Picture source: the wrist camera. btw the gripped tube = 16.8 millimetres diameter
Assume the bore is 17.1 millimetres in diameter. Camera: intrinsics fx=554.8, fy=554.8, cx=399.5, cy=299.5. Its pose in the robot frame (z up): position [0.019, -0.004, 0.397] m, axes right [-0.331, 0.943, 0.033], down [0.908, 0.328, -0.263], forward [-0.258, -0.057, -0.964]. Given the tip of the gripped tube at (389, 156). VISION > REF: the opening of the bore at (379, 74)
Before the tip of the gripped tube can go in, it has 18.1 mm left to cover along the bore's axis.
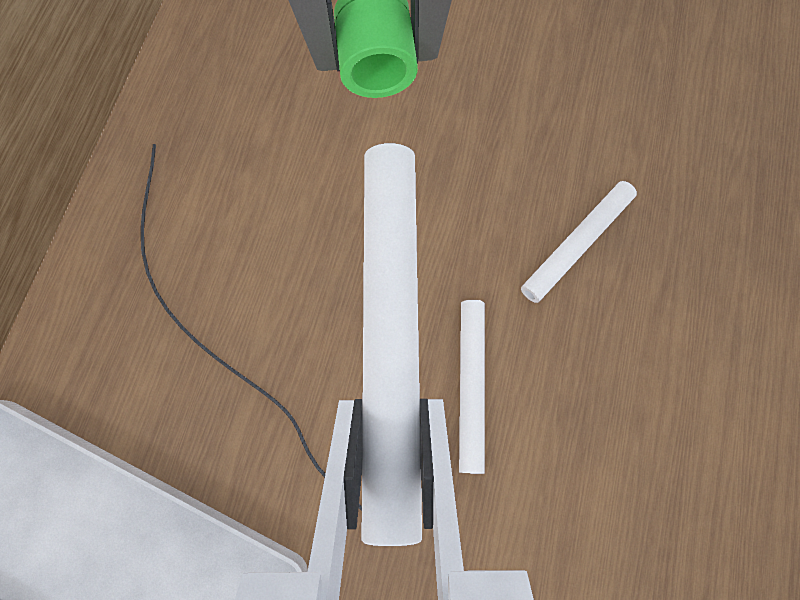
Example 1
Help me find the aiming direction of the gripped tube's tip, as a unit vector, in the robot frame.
[-0.94, -0.34, 0.00]
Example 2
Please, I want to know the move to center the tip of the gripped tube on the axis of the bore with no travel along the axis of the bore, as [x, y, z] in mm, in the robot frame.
[0.5, -1.3, 18.4]
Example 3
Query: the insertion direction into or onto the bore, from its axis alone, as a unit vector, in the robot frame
[-0.90, -0.44, -0.01]
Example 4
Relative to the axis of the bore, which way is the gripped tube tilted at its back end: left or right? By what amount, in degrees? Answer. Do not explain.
6.2° left
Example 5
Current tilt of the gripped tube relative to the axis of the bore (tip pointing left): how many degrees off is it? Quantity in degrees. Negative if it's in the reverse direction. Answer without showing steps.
-6.2
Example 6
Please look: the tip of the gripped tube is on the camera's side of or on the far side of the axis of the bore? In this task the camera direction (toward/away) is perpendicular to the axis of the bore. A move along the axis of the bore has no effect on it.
Far side
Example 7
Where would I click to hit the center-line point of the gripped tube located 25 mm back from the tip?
(390, 226)
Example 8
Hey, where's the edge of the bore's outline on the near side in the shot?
(377, 55)
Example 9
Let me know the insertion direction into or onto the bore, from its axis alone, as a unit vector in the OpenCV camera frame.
[-0.12, -0.96, 0.26]
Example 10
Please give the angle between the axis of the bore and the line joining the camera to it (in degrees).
52.6
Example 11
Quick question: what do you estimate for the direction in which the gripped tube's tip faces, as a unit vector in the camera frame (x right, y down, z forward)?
[-0.01, -0.96, 0.26]
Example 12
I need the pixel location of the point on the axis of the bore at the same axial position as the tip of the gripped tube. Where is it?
(385, 125)
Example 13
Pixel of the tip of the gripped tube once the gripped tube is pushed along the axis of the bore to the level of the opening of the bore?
(383, 109)
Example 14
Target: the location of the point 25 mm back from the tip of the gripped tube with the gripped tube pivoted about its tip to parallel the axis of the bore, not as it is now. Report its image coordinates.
(398, 226)
